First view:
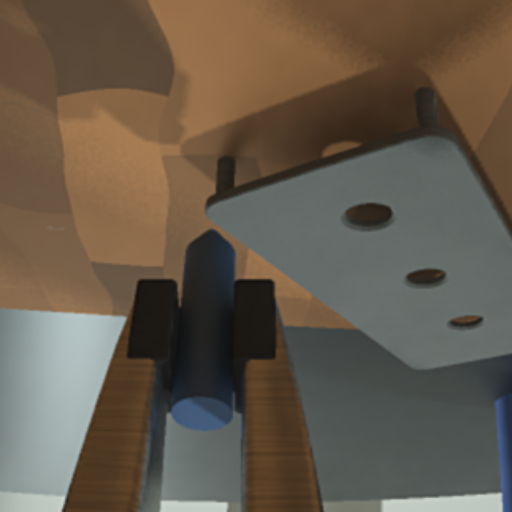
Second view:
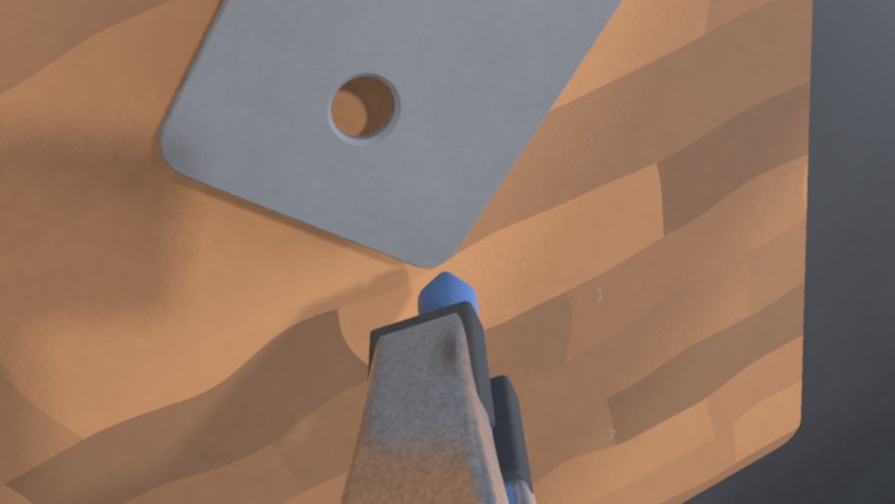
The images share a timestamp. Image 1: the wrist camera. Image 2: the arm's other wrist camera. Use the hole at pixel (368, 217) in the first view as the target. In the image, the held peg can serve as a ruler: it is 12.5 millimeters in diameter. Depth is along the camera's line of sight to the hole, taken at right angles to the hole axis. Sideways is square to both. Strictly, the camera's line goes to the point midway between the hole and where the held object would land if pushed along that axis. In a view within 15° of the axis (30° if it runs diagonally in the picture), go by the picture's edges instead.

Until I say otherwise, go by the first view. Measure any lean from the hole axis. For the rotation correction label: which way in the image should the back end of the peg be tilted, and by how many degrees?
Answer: Left, 3°
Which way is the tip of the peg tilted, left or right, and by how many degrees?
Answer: Left, 3 degrees
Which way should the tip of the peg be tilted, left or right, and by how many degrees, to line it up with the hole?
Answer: Right, 3 degrees
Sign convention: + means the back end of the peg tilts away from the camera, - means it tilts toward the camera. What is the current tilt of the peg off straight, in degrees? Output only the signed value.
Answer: -19
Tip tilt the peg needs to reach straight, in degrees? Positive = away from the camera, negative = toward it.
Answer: -19°
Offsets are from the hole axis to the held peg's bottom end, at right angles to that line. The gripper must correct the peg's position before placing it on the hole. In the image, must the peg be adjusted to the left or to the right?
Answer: To the right
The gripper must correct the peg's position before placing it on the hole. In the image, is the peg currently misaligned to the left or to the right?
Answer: To the left
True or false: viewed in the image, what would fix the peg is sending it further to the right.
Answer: True
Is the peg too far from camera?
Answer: No
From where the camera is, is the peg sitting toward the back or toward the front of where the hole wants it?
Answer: front
